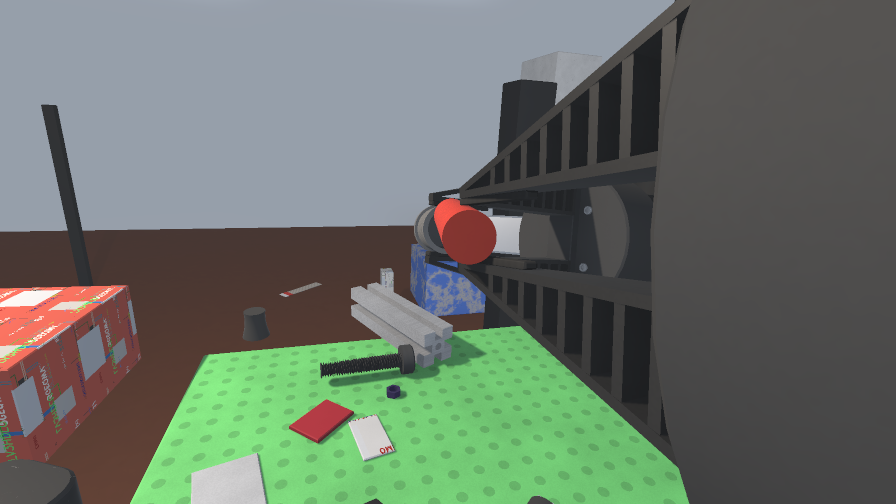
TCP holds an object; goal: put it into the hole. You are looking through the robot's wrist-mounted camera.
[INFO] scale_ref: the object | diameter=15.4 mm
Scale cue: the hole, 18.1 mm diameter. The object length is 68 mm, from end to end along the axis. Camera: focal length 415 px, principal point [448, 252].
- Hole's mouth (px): [447, 229]
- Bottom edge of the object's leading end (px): [451, 233]

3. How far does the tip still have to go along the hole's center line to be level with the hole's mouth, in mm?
Can't tell exactly from nearly end-on: roughly 0 to 12 mm. A look from the side would settle it.
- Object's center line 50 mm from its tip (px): [462, 229]

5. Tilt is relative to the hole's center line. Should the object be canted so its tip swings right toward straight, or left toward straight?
Left

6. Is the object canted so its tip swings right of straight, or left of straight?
Right
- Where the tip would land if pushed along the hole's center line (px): [450, 216]
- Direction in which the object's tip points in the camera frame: [-0.07, -0.17, 0.98]
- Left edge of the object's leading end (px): [434, 215]
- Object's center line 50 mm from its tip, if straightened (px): [477, 211]
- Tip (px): [451, 216]

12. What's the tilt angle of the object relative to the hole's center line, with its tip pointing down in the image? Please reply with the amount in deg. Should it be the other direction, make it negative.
-7

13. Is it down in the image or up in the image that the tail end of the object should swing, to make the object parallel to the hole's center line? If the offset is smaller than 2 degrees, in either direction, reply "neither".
Up

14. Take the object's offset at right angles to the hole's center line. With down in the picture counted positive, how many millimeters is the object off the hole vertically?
-5.8 mm

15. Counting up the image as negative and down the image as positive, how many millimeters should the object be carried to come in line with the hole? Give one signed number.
+5.8 mm
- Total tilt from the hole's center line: 9 degrees
